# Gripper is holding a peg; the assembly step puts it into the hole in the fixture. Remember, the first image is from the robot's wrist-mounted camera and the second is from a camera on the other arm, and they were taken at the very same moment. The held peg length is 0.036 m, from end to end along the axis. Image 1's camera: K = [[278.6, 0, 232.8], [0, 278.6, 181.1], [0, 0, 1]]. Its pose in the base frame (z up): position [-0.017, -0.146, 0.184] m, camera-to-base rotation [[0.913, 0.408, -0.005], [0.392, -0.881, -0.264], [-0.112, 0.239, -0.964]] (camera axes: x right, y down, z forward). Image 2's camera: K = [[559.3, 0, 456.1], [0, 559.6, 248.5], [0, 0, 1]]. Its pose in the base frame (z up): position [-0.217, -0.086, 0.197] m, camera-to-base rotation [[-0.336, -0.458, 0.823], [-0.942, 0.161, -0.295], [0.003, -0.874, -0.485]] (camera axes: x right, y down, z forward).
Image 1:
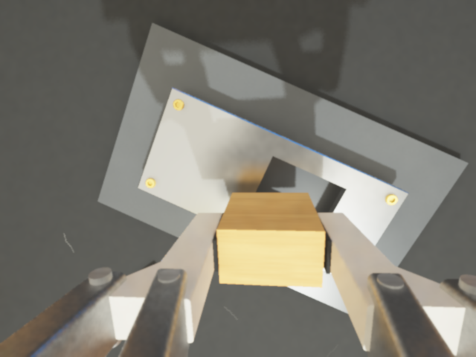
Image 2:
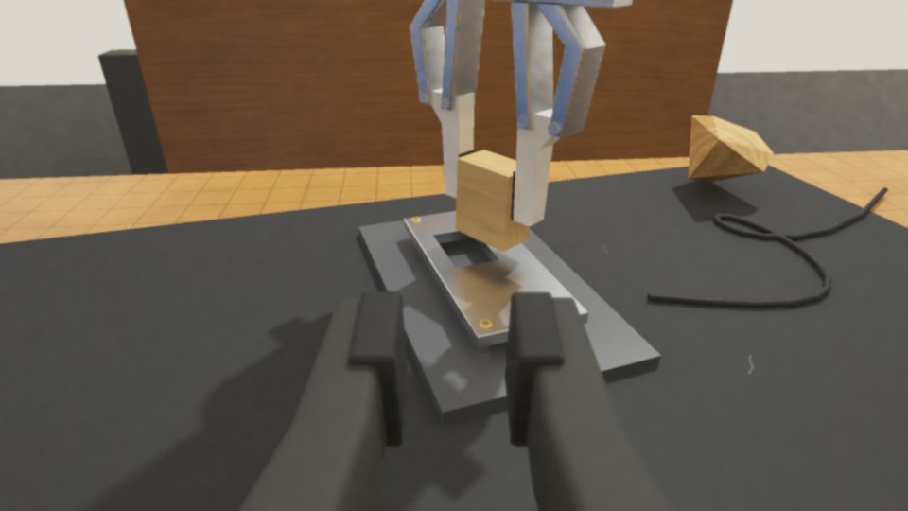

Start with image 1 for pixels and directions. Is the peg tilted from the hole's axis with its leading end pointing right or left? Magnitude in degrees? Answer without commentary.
1 degree right

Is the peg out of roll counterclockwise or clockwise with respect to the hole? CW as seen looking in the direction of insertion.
Counterclockwise

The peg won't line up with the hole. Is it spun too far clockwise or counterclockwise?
It's spun 25° too far counterclockwise.

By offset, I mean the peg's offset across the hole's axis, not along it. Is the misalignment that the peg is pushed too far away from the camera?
Yes

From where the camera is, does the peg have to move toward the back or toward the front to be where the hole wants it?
front

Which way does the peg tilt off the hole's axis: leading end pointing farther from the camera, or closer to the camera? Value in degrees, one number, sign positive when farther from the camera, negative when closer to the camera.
-1
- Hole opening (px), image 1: (298, 194)
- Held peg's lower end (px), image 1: (269, 213)
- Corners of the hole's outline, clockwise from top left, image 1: (272, 156), (346, 189), (322, 232), (251, 200)
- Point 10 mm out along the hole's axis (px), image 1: (300, 201)
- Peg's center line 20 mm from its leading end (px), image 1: (269, 234)
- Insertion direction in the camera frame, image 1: [0.11, -0.24, 0.96]
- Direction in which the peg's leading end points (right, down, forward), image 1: [0.12, -0.26, 0.96]
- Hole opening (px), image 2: (465, 247)
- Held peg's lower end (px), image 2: (491, 234)
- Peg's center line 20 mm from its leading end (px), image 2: (493, 195)
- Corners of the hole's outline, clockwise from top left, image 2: (432, 235), (473, 228), (499, 259), (455, 267)
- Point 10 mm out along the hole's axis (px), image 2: (465, 229)
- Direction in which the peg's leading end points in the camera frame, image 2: [-0.03, 0.88, 0.48]
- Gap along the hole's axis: 1.00 cm
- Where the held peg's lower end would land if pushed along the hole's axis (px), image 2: (490, 252)
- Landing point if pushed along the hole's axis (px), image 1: (269, 205)
